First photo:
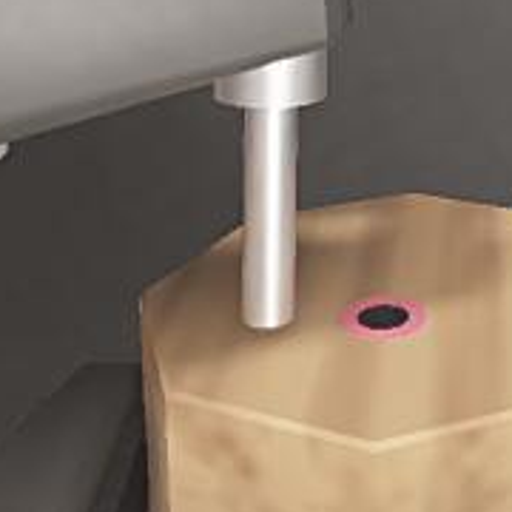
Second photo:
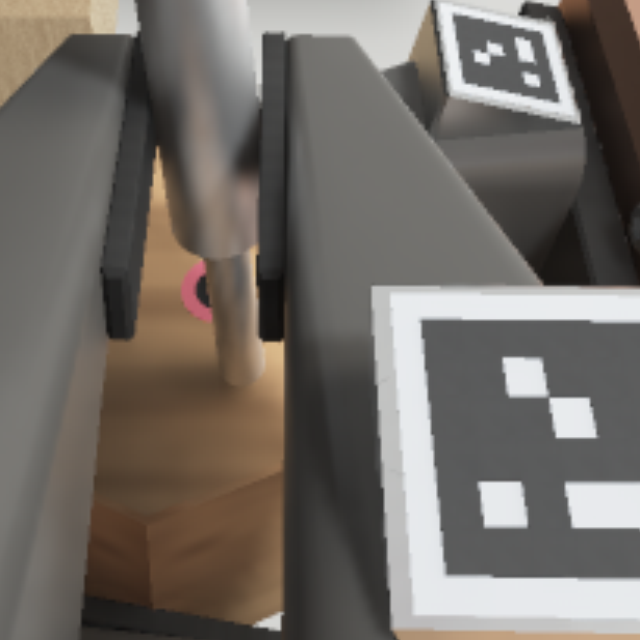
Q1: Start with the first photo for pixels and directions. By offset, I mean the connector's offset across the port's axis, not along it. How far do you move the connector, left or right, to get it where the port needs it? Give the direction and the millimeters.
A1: 9.0 mm right
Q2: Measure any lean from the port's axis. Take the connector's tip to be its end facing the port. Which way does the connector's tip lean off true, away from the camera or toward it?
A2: Toward
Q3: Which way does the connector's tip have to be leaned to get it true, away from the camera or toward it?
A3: Away
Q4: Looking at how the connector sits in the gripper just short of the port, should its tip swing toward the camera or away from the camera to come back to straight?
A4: Its tip should swing 4° away from the camera.
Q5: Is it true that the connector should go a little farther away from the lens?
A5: Yes
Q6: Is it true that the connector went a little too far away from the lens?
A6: No
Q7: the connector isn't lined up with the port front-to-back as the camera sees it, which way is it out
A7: forward, toward the camera
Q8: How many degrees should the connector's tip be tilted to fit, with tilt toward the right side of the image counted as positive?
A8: 2°
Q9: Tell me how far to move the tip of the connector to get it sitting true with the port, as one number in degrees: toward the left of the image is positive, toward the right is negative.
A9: -2°
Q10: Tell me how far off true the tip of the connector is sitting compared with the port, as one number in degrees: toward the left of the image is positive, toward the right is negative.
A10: 2°
